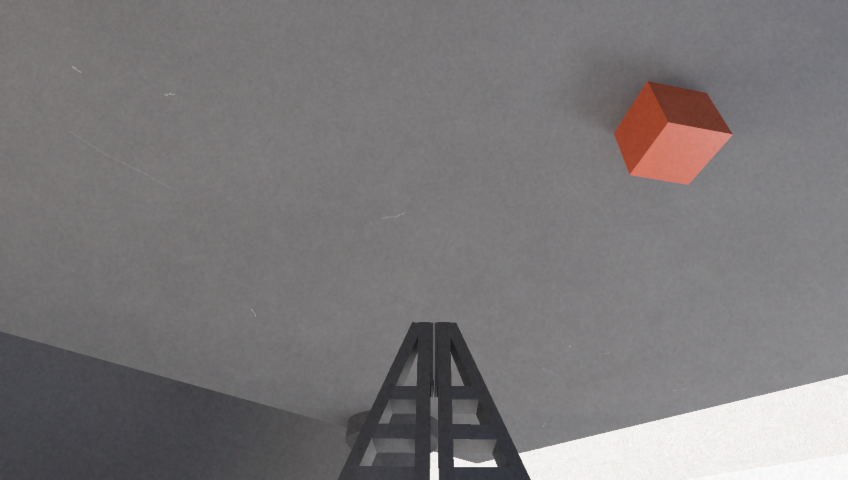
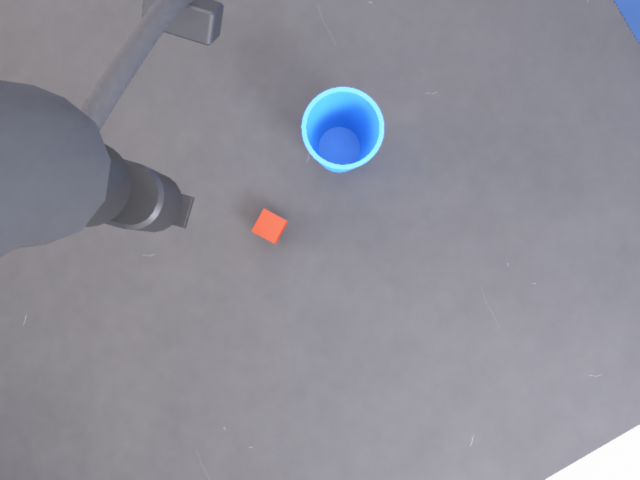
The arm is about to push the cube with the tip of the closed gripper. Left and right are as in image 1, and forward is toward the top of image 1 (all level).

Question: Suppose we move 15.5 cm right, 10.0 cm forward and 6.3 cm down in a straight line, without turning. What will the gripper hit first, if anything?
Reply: The cup
